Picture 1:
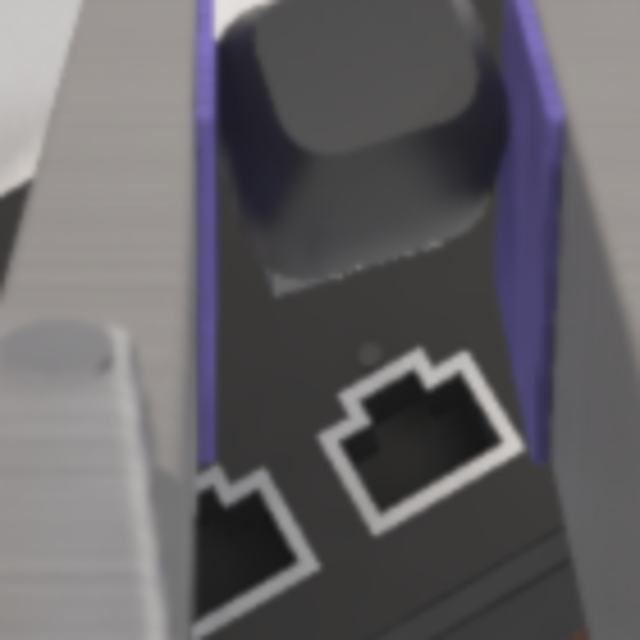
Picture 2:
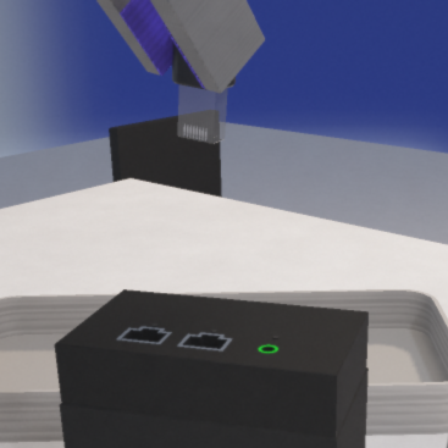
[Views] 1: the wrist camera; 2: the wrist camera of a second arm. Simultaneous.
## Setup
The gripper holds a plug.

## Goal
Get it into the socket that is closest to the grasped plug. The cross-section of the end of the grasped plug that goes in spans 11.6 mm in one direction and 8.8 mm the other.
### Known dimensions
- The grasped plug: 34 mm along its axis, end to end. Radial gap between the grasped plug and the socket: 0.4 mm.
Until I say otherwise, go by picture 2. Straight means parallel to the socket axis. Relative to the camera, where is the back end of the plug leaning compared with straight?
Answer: Toward the camera
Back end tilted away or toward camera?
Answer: toward
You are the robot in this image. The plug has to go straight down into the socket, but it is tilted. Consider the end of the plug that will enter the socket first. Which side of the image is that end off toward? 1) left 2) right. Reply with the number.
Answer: 1
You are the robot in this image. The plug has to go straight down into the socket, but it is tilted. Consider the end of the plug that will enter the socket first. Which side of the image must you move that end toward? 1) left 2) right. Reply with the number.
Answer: 2
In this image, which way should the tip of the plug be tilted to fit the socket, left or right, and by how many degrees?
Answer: Right, 5.0 degrees
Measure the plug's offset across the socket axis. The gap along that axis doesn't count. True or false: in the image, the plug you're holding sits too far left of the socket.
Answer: False
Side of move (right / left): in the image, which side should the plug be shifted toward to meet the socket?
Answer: Left
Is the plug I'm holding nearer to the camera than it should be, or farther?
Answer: It's farther than it should be.
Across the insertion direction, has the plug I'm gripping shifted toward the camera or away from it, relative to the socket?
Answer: It has shifted away from the camera.
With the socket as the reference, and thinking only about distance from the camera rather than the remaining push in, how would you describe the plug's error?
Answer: Further from the camera than the target
